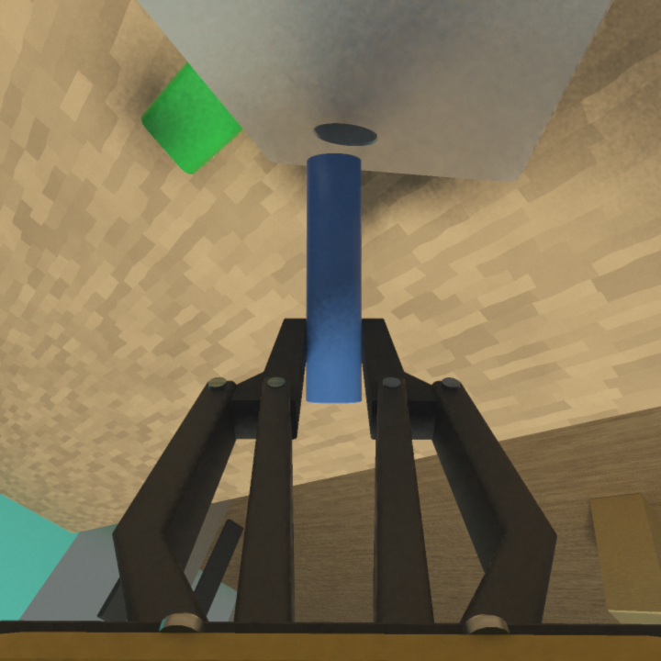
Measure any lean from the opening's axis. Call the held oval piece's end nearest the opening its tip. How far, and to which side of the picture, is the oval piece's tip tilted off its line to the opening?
10° to the left
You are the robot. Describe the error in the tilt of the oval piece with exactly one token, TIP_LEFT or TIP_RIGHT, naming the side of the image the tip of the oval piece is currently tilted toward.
TIP_LEFT
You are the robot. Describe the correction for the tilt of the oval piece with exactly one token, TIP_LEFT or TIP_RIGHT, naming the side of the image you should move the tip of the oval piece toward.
TIP_RIGHT
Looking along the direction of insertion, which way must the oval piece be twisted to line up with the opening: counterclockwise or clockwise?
counterclockwise
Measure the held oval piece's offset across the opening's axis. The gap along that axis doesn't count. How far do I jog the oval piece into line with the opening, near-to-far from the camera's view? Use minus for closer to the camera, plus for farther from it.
-4.2 mm
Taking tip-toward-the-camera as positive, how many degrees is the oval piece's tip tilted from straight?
-3 degrees
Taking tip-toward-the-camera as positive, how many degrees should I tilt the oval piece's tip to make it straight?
3 degrees
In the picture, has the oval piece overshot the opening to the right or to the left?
It has overshot to the left.
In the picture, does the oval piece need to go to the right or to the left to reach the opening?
It needs to go to the right.
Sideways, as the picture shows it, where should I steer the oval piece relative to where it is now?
Further right
